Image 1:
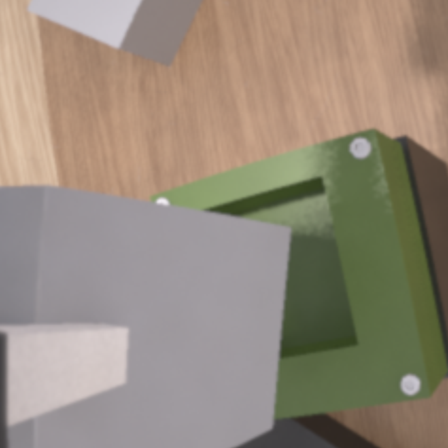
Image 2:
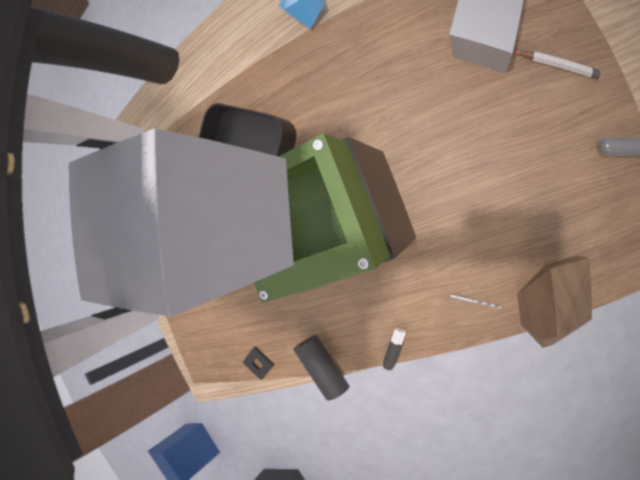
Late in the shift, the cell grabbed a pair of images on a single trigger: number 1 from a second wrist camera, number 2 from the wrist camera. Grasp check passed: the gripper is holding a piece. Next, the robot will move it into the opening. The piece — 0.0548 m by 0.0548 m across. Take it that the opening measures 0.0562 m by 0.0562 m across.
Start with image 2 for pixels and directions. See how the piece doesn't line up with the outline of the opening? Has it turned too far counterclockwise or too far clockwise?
clockwise
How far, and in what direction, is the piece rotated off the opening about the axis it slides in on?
17 degrees clockwise
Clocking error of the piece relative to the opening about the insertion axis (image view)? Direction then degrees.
CW 17 deg
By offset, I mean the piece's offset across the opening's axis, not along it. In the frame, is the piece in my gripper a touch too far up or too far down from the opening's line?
up
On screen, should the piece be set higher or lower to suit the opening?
lower
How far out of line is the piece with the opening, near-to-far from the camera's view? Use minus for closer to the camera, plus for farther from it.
+8.3 mm
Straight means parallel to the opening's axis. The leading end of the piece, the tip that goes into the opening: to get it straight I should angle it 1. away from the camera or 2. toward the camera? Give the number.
2
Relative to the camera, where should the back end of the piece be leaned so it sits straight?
Away from the camera
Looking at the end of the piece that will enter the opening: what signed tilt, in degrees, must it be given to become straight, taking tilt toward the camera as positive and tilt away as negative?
5°
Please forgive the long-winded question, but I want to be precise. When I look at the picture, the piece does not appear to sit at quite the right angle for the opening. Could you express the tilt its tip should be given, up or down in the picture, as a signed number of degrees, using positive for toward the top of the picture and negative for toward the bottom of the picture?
+2°
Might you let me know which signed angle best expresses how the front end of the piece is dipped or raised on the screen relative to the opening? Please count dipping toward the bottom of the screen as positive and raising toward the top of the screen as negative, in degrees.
+2°
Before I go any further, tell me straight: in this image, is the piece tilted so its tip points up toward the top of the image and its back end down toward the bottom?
No
